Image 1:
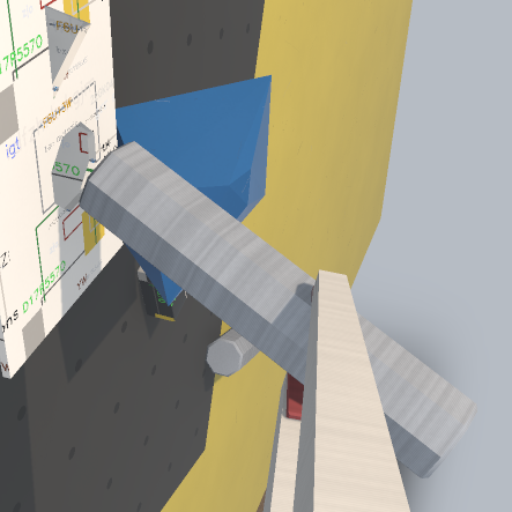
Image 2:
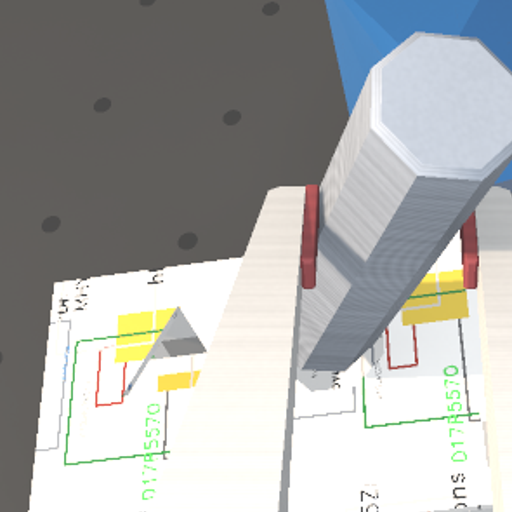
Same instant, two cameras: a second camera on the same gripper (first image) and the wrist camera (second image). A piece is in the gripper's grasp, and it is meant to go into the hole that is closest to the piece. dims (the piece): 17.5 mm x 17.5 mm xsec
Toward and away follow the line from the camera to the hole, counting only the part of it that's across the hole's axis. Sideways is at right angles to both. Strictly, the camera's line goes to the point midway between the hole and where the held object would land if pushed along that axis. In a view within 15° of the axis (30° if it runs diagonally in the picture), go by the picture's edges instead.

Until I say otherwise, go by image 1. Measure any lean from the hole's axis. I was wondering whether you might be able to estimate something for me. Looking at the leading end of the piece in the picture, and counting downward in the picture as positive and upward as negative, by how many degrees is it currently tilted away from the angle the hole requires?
-24°

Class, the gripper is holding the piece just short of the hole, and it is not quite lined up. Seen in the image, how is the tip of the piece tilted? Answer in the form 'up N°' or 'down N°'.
up 24°
